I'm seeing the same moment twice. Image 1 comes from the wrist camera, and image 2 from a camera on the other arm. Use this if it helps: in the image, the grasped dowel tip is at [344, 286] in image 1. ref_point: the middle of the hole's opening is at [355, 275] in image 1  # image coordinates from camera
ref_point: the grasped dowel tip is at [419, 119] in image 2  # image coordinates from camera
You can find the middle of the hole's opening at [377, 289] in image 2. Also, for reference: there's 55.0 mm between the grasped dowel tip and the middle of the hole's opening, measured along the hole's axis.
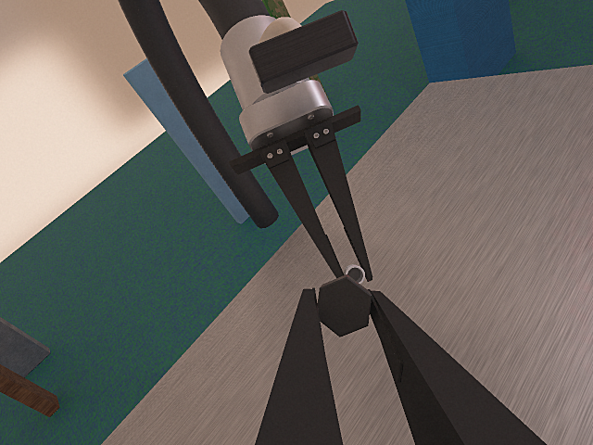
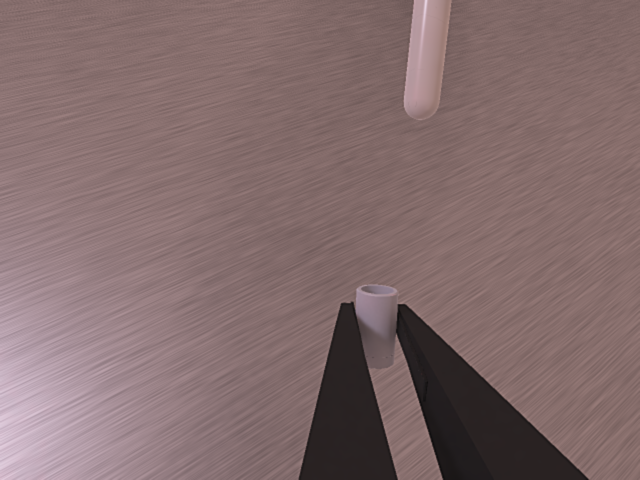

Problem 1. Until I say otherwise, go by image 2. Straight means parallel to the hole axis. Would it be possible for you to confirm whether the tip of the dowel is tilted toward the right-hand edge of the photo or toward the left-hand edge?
It is tilted toward the left-hand edge.
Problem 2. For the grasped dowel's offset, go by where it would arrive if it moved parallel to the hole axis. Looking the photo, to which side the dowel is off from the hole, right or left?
Right
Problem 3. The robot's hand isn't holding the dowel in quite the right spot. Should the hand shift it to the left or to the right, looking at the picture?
It should shift it to the left.
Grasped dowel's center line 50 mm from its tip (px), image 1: [344, 296]
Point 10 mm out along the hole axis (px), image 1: [356, 276]
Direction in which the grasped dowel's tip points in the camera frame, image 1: [0.13, 0.08, 0.99]
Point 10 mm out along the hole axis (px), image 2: [378, 260]
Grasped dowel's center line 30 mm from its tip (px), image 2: [431, 15]
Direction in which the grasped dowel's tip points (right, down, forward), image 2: [-0.07, 0.98, 0.17]
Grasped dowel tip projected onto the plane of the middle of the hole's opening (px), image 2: [408, 291]
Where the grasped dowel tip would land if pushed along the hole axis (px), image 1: [341, 279]
